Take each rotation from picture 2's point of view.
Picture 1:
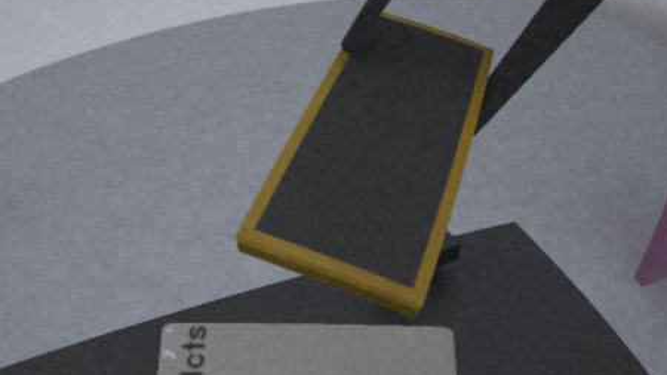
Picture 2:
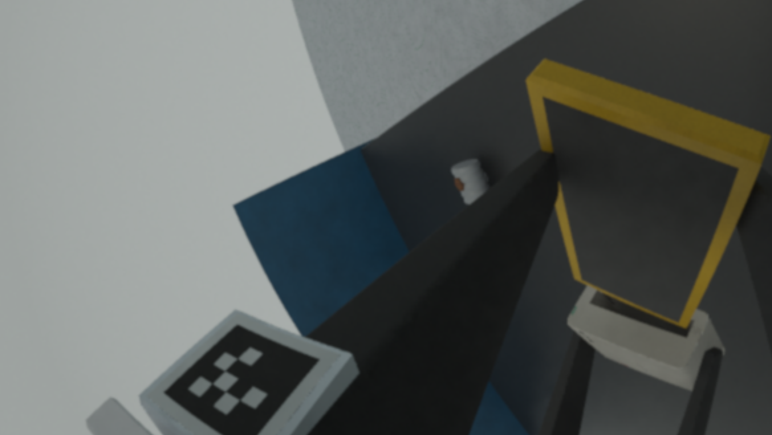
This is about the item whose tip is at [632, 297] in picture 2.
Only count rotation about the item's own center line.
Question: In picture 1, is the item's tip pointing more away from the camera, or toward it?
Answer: Toward
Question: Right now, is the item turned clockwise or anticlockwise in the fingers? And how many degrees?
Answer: 22° clockwise
